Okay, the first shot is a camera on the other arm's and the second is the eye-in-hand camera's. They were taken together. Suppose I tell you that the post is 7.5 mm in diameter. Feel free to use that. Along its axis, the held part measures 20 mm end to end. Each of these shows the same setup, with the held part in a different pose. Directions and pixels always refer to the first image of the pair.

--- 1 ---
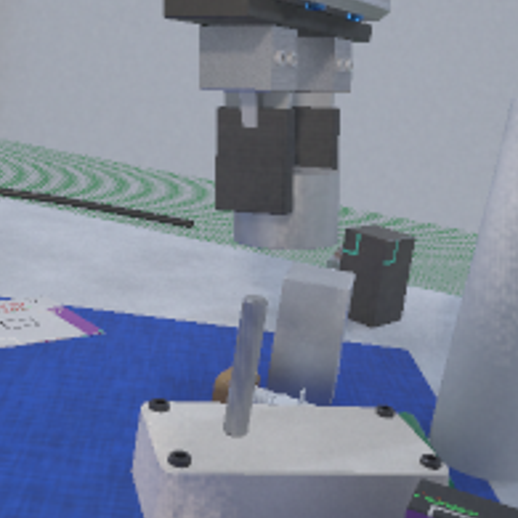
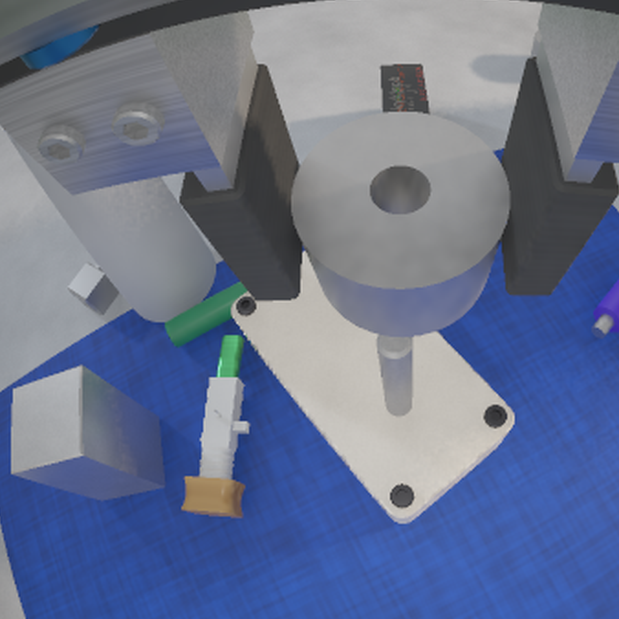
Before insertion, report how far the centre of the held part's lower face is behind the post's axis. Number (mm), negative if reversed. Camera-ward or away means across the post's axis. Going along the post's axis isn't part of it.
-4.4
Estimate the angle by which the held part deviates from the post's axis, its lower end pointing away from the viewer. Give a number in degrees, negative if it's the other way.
-3
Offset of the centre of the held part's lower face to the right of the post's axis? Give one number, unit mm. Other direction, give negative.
+6.0
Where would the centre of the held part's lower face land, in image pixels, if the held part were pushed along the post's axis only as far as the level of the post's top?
(275, 305)

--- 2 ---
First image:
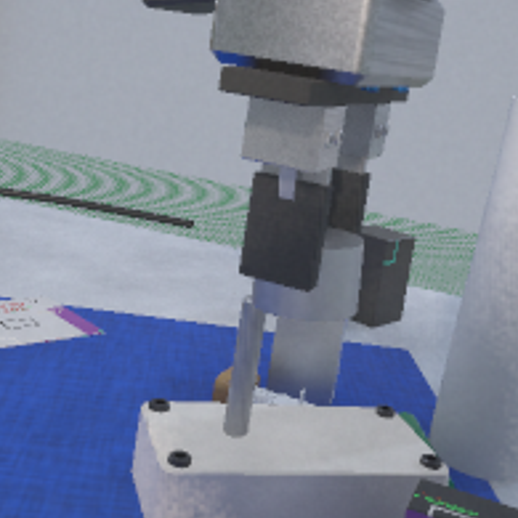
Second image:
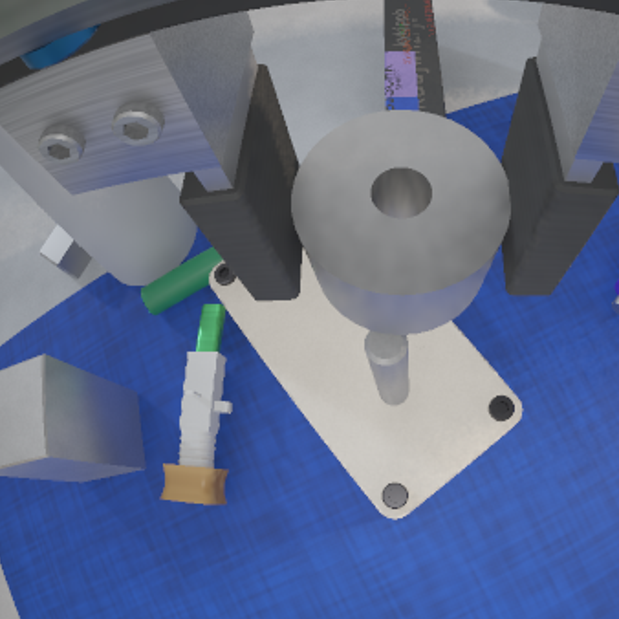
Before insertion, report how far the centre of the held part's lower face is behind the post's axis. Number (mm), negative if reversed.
-7.6
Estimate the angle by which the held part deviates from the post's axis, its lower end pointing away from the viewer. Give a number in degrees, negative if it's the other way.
0
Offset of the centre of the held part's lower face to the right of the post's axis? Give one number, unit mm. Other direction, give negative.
+14.1
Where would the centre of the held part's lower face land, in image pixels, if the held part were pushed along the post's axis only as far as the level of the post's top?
(302, 313)

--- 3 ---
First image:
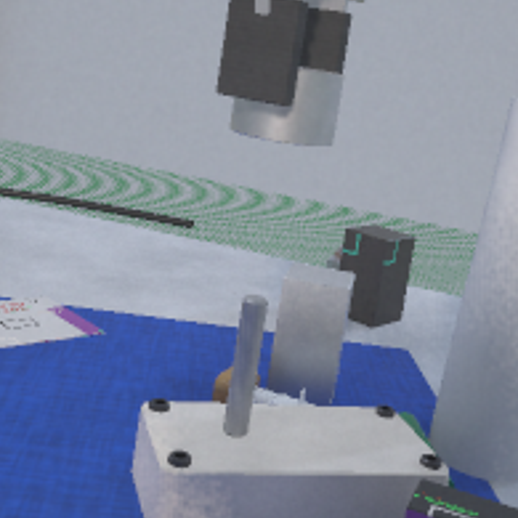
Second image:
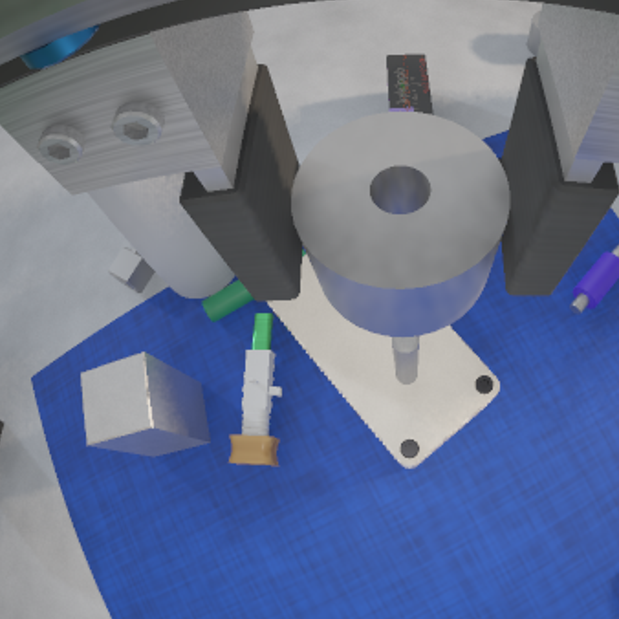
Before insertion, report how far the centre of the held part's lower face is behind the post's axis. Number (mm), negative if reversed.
0.0
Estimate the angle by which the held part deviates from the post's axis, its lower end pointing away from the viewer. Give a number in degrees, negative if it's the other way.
0
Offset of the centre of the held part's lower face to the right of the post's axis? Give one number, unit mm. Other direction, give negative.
0.0
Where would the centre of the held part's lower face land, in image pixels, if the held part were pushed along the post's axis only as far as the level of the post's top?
(256, 297)

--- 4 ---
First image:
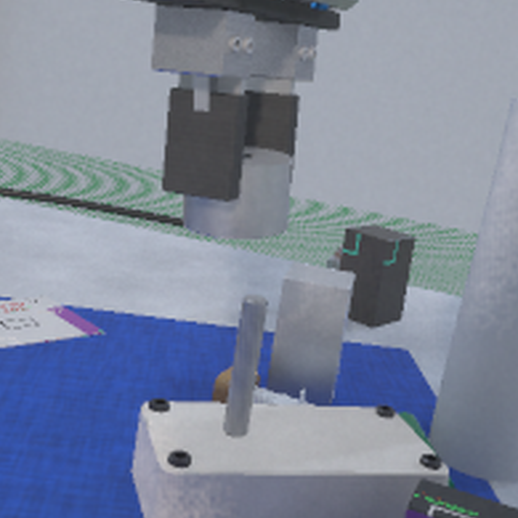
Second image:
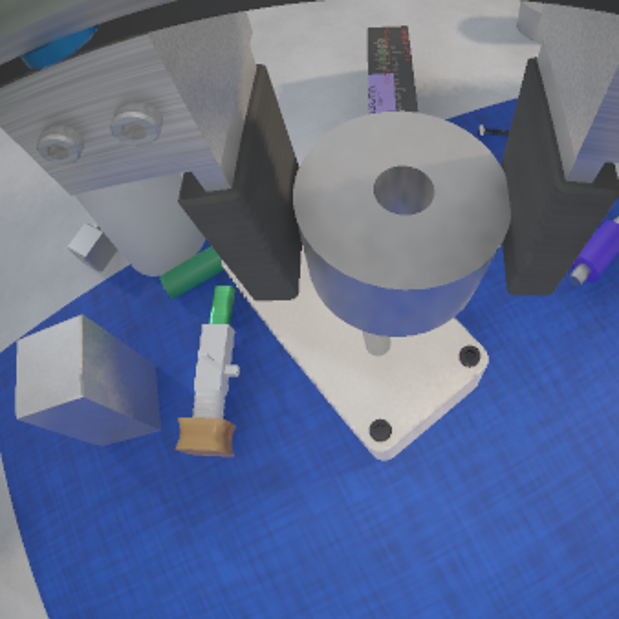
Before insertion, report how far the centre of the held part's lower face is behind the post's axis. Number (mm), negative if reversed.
-3.7
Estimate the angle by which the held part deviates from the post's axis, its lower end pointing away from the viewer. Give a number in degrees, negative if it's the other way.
+3
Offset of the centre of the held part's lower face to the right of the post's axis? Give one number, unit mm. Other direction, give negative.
-9.1
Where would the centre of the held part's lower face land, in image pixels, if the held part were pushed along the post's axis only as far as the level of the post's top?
(224, 296)

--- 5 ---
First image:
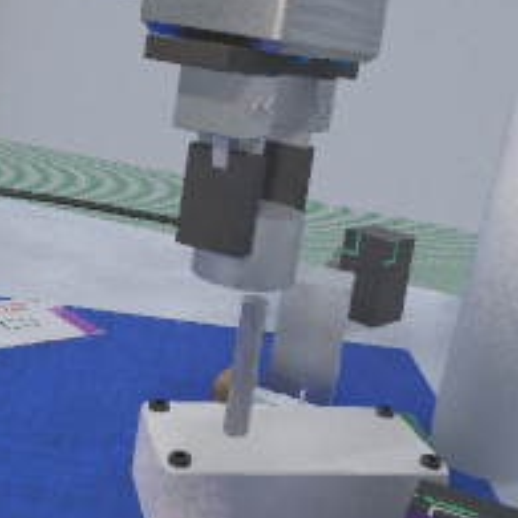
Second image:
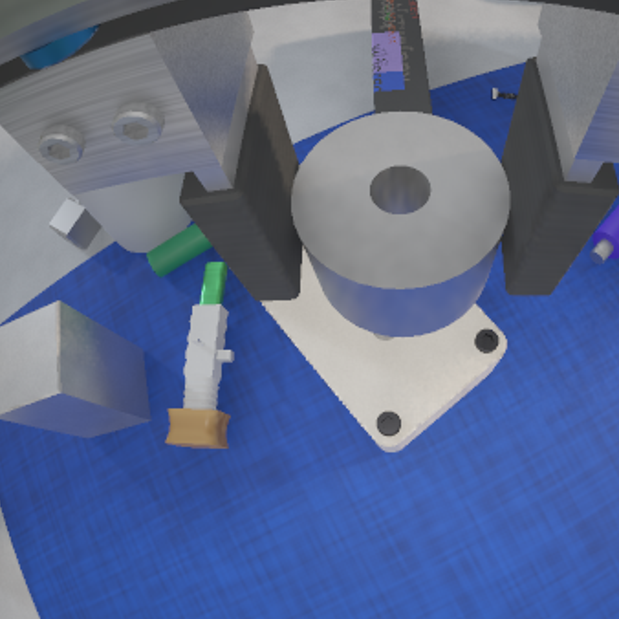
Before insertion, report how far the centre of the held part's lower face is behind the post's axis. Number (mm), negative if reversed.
-3.7
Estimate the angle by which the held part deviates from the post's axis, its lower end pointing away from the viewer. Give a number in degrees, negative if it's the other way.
0
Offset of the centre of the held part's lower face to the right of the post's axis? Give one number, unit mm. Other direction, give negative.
-4.9
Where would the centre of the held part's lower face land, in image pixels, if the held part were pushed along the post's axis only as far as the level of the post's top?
(238, 298)
